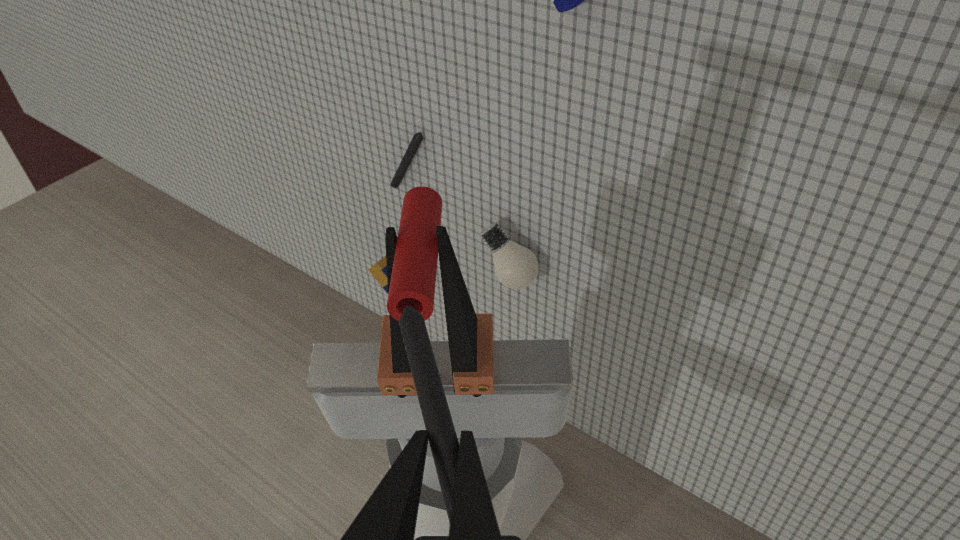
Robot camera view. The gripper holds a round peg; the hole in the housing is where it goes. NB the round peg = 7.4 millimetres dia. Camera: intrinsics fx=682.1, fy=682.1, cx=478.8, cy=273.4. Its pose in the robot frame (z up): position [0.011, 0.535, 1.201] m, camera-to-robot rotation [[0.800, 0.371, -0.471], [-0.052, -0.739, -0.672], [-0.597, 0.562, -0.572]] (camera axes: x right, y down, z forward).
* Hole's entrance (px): (410, 307)
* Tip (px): (408, 308)
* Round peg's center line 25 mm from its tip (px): (426, 378)
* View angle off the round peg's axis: 53.9°
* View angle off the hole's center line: 45.5°
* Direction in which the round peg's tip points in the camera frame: [-0.27, -0.75, 0.60]
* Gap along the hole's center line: 9 mm
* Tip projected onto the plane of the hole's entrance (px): (410, 288)

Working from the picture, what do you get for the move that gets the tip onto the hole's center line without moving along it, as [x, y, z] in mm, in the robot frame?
[-1.0, -8.3, 0.7]

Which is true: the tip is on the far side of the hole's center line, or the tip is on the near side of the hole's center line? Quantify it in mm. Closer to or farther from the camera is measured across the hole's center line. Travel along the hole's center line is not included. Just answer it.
8 mm to the near side

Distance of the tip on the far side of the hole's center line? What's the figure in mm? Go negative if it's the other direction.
-8

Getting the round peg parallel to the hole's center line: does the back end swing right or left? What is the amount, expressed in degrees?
17.6° left

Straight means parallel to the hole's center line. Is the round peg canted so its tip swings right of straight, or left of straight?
Left

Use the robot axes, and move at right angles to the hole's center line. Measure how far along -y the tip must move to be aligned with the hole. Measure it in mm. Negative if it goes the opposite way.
8

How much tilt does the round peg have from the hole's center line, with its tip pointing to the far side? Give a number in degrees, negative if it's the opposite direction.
-6.3

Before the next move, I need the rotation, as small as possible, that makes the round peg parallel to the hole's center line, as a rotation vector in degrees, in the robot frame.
[-8, -16, 6]
